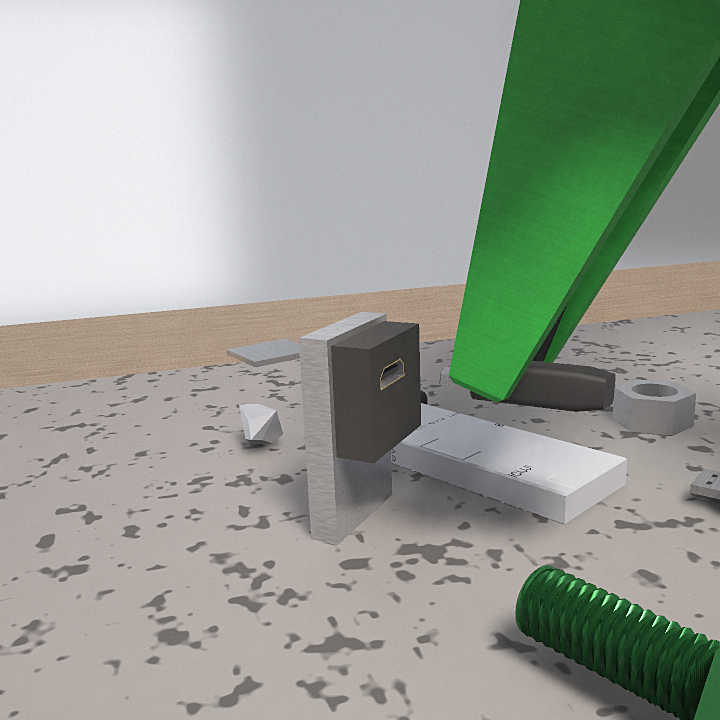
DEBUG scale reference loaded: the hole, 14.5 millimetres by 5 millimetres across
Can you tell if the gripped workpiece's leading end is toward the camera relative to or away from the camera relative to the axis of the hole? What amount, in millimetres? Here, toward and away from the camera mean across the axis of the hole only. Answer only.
toward, 2.8 mm
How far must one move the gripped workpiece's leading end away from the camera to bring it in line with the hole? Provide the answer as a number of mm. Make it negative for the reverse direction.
2.8
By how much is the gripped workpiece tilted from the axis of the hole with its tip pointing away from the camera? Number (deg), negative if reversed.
-1
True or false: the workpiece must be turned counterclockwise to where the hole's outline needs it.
True
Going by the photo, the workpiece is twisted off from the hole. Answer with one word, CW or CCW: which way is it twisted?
CW
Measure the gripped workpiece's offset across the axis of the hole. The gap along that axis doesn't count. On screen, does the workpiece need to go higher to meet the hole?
No
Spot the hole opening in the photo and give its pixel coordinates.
[392, 373]
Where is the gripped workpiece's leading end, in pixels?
[449, 373]
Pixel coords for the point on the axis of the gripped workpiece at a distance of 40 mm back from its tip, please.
[607, 390]
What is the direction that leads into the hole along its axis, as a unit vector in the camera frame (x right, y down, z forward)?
[-0.88, -0.09, 0.46]
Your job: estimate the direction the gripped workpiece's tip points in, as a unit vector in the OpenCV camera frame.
[-0.89, -0.09, 0.44]
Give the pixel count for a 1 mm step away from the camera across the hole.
1.5
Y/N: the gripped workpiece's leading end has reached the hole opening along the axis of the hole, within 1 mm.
no
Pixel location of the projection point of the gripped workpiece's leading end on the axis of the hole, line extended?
[452, 379]
